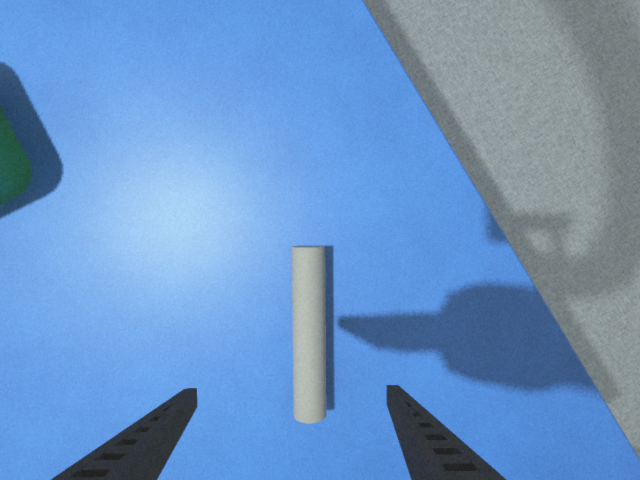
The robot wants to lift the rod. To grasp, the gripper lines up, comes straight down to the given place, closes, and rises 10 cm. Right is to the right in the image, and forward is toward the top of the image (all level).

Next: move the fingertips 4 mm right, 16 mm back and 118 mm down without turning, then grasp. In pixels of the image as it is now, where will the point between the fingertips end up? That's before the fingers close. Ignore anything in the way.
[309, 337]

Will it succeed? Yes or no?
No
